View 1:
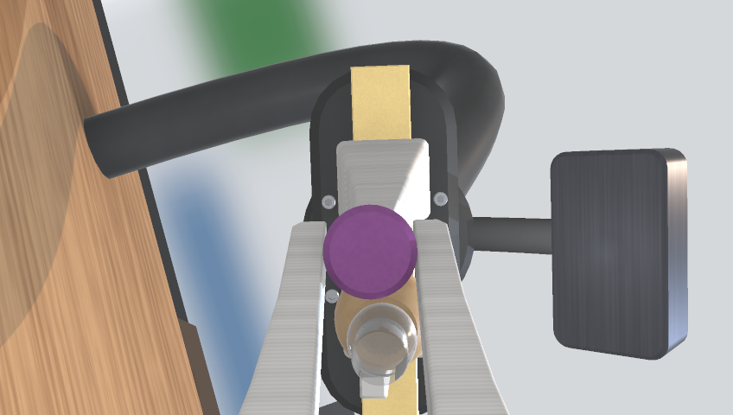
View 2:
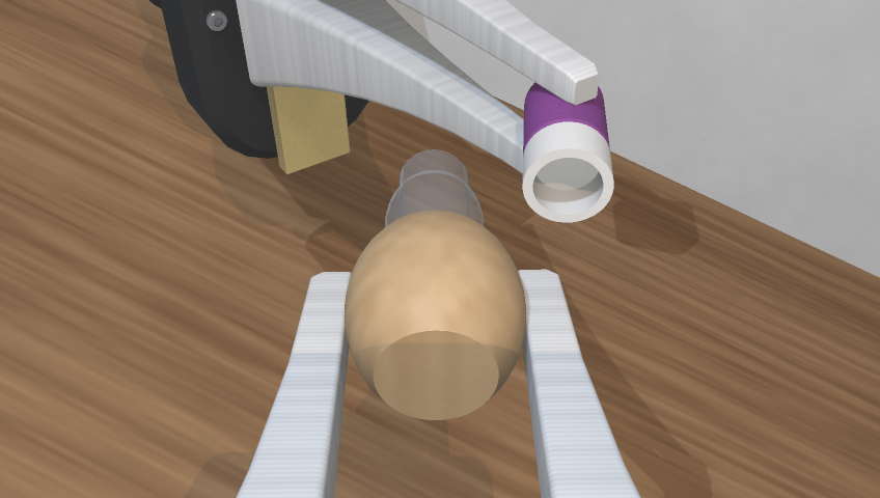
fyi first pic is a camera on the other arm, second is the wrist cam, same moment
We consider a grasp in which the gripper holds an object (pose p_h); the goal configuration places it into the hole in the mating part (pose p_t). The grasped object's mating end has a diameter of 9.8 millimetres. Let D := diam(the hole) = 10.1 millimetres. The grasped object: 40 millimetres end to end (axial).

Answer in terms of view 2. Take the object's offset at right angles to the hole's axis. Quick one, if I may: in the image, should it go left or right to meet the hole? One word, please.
right
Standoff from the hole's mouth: 1 mm
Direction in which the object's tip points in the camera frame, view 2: [-0.01, -0.60, 0.80]
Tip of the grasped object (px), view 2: (433, 177)
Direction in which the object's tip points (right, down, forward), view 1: [-0.05, 0.09, -0.99]
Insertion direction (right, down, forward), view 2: [0.09, -0.64, 0.77]

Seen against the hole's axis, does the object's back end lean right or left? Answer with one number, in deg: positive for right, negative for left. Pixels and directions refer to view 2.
+5.6
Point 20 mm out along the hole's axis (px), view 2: (572, 278)

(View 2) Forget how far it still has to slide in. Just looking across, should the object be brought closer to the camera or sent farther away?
farther away
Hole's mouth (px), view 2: (567, 186)
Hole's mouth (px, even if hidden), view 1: (370, 245)
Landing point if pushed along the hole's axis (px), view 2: (434, 174)

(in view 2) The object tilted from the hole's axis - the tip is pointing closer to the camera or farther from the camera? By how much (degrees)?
Farther, 3.0 degrees

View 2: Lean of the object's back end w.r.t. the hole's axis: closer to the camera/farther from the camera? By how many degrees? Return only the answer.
Closer, 3.0 degrees
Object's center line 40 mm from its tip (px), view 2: (436, 374)
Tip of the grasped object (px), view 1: (379, 358)
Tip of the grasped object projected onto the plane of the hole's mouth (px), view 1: (379, 359)
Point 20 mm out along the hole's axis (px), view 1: (369, 241)

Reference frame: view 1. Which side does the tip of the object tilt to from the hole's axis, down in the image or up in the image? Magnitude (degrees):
Down, 5.7 degrees

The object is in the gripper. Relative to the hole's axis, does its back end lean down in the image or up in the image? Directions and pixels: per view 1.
Up
